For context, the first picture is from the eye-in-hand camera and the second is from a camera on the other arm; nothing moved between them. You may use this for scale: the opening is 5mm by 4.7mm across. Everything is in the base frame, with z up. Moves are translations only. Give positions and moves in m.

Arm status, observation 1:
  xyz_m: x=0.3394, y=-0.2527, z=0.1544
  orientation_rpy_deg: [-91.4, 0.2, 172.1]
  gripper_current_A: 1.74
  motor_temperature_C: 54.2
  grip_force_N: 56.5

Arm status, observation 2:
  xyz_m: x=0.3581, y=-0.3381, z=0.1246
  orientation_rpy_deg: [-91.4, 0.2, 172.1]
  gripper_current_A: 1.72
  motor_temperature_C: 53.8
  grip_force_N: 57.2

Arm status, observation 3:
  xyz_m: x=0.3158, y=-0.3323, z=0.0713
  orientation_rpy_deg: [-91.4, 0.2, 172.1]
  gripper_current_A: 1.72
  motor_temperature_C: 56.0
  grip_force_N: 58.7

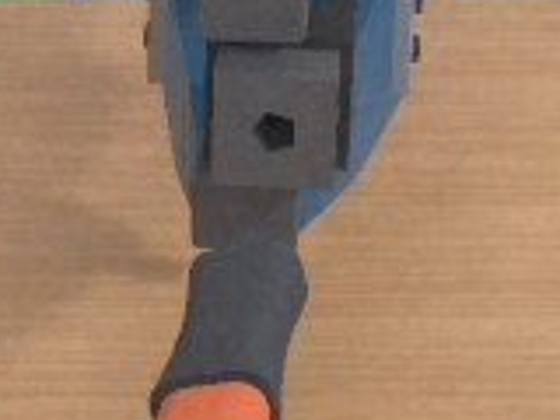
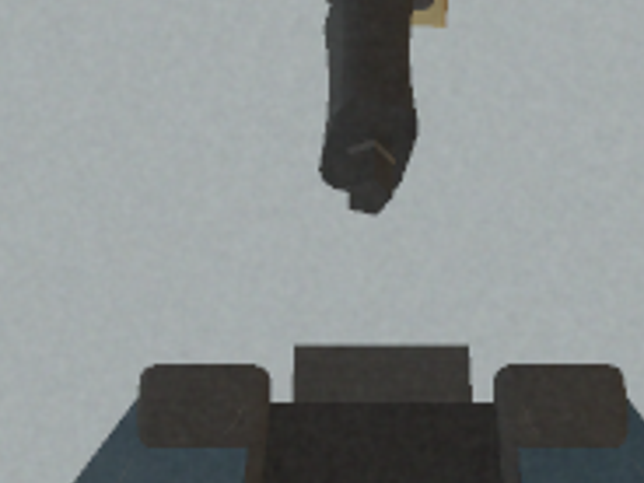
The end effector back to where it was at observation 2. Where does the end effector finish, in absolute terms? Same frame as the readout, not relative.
x=0.3581, y=-0.3381, z=0.1246
